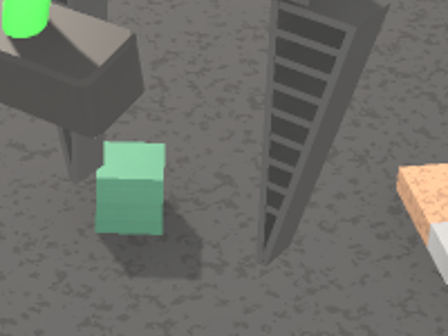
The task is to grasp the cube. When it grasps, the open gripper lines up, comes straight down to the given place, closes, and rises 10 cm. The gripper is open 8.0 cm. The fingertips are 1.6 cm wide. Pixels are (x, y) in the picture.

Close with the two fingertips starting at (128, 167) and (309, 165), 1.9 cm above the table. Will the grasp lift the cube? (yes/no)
no
